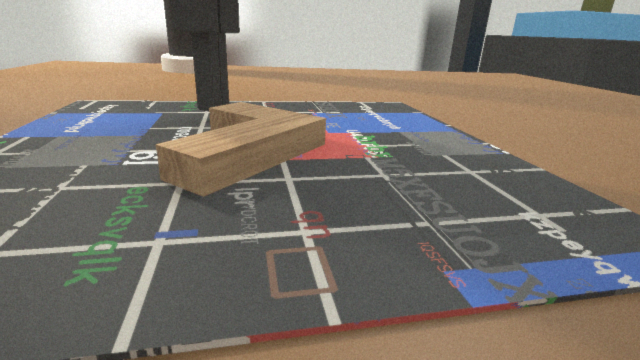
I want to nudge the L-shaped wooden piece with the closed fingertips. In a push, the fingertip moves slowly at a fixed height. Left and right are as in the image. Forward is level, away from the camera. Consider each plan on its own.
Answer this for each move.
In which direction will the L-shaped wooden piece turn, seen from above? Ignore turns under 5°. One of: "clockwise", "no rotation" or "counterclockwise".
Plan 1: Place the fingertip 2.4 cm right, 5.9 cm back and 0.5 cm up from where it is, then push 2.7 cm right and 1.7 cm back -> no rotation
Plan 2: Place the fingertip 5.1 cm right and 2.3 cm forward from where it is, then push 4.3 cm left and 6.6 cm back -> counterclockwise
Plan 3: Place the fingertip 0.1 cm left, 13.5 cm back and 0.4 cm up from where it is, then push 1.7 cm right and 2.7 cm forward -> no rotation
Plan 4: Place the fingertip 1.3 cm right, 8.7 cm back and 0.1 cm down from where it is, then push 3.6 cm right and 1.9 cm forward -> counterclockwise
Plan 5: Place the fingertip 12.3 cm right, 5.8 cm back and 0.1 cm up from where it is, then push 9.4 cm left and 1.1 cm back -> counterclockwise
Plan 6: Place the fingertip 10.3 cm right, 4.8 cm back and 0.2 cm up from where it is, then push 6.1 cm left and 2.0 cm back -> counterclockwise
